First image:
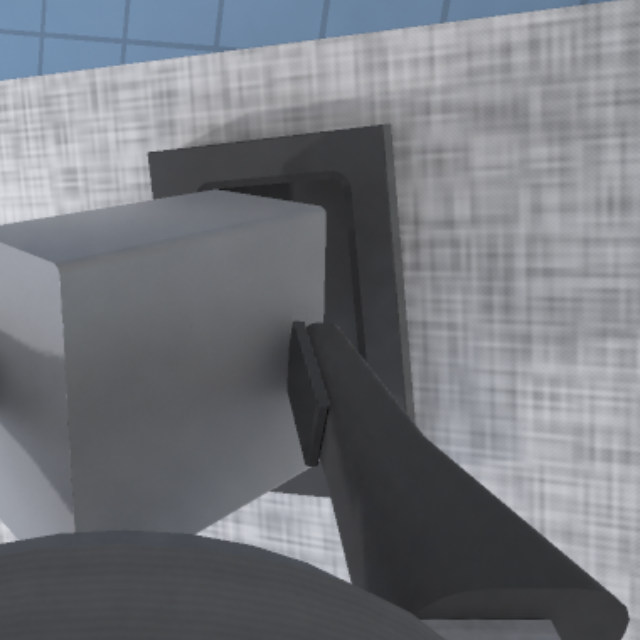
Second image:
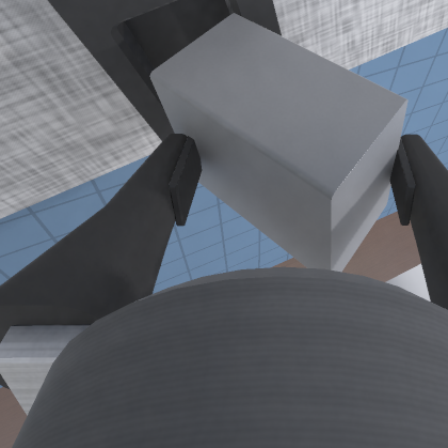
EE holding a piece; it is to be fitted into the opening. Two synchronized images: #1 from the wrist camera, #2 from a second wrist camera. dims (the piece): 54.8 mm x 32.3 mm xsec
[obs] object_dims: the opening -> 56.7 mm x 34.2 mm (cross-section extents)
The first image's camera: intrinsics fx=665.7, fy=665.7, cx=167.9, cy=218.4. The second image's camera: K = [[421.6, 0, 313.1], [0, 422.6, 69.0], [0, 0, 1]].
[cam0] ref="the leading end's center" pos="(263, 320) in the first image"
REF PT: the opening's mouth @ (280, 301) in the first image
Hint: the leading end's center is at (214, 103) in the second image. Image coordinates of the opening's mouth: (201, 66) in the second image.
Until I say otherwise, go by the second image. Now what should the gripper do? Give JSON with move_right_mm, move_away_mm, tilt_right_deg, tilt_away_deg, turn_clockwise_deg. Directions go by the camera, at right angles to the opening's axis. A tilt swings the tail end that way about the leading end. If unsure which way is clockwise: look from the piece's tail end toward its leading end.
{"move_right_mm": 0.6, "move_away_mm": -0.2, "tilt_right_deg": -28, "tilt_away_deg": 1, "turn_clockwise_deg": -8}
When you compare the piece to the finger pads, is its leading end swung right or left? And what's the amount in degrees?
52 degrees left
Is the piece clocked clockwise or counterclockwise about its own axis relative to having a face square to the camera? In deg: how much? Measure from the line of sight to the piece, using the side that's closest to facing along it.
25 degrees clockwise
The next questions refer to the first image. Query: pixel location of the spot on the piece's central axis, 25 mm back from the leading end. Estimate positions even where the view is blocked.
(175, 351)
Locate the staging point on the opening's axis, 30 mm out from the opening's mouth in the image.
(243, 339)
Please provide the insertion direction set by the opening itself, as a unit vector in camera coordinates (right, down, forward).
[0.40, -0.14, 0.91]
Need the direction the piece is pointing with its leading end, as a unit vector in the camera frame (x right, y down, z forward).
[0.78, -0.15, 0.61]
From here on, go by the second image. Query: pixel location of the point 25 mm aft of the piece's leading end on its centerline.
(271, 140)
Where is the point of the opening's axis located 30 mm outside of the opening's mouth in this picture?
(227, 131)
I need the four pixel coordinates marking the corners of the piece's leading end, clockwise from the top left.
(148, 73), (235, 10), (257, 122), (196, 181)
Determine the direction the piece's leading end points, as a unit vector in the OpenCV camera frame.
[-0.80, -0.42, 0.44]
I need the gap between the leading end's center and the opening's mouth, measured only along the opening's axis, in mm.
17.3
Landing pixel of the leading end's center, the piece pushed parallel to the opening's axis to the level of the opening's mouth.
(200, 67)
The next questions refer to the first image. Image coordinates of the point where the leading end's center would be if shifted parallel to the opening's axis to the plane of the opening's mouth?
(282, 300)
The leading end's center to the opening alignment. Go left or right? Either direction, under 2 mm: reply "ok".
ok
